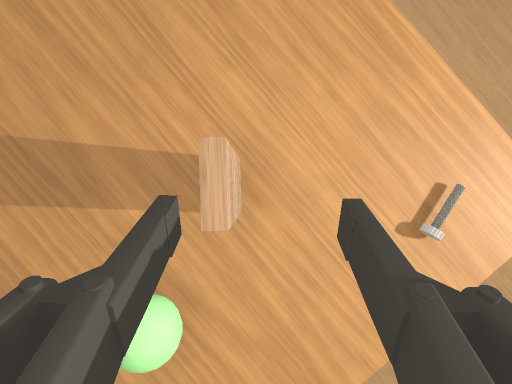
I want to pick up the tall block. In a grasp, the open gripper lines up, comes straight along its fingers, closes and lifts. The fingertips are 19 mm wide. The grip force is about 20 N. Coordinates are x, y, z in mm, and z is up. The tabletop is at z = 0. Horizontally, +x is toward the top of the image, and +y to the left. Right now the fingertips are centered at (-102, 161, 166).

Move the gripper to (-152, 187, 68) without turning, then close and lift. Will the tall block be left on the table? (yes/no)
yes
